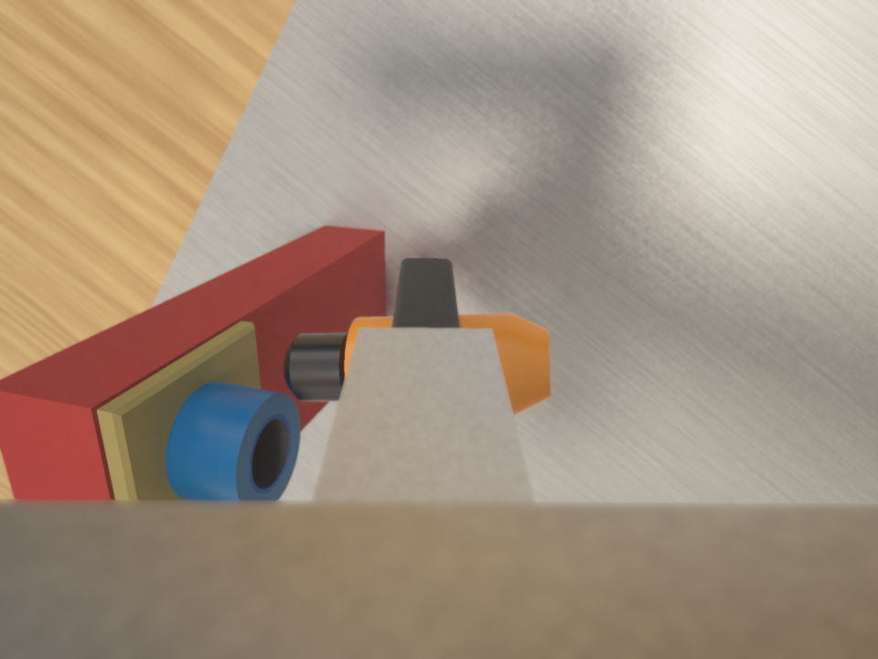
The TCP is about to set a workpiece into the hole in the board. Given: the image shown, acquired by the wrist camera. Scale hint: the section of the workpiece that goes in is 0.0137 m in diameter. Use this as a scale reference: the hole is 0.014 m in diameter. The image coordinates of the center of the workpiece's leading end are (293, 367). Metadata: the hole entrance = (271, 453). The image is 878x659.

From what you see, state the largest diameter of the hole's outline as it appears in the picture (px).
73

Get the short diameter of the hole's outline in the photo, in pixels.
33

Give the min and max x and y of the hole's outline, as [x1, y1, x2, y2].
[251, 418, 288, 489]

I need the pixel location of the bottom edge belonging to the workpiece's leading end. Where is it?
(292, 391)

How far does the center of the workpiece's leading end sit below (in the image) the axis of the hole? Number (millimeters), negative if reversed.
-17

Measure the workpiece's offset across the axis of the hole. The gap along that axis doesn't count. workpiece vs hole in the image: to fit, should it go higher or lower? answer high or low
low

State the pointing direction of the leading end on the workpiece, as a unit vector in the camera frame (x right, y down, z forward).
[-0.98, 0.02, 0.17]

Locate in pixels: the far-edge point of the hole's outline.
(287, 453)

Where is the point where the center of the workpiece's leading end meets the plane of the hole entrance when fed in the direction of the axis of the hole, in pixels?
(289, 366)

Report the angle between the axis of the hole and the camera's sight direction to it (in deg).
62

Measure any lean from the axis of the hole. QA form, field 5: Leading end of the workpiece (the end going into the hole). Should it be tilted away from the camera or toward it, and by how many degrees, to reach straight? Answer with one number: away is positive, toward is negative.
3°

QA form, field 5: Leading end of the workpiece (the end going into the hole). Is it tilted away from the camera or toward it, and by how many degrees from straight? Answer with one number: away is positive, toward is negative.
-3°

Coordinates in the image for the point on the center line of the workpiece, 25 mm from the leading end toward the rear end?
(414, 365)
